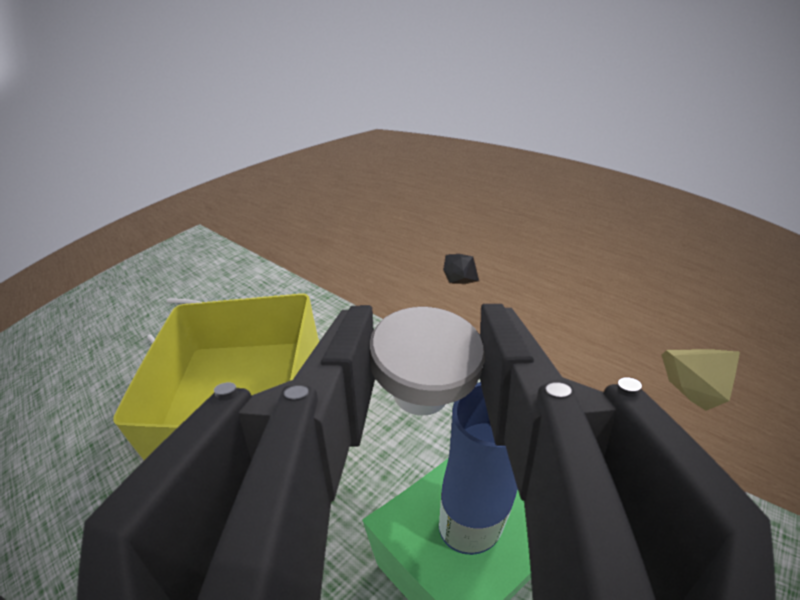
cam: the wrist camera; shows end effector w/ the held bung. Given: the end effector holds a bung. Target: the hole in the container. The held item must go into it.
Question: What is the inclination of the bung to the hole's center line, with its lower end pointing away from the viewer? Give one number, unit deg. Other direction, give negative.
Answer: 3
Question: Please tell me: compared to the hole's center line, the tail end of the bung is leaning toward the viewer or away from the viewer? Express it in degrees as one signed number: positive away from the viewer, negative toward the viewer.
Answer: -3
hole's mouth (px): (495, 411)
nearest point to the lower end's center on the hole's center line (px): (495, 406)
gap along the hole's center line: 2.5 mm
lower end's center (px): (420, 392)
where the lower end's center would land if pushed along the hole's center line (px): (420, 397)
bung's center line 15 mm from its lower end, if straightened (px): (419, 359)
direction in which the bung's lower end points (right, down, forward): [-0.07, 0.78, 0.63]
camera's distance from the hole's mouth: 13.3 cm
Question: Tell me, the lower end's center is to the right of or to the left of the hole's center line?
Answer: left
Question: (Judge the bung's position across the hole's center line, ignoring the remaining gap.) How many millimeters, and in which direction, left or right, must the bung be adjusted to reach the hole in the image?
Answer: 24.9 mm, right
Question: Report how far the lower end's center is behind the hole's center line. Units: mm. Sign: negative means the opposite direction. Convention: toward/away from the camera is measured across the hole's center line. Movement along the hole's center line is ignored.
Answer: 4.0
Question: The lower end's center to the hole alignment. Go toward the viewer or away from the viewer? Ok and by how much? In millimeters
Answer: toward, 4.0 mm
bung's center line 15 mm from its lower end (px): (425, 362)
